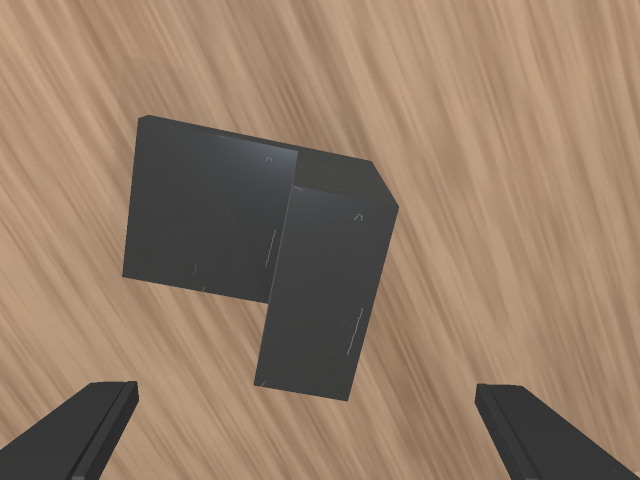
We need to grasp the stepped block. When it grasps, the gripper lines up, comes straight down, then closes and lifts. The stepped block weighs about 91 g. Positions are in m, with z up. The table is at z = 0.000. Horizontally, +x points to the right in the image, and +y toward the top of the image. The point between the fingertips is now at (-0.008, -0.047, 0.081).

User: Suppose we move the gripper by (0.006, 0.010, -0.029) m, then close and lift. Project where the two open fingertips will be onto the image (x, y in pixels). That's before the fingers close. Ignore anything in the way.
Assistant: (196, 286) and (471, 289)

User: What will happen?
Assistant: It's held firmly, and lifts cleanly.

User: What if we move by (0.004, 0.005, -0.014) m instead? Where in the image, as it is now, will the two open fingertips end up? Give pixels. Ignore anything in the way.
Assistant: (172, 334) and (475, 337)

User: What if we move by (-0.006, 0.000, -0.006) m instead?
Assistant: (116, 374) and (436, 376)

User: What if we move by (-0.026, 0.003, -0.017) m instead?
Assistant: (46, 336) and (343, 339)

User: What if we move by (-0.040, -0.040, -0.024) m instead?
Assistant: (32, 466) and (287, 467)

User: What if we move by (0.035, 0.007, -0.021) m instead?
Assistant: (312, 312) and (599, 314)
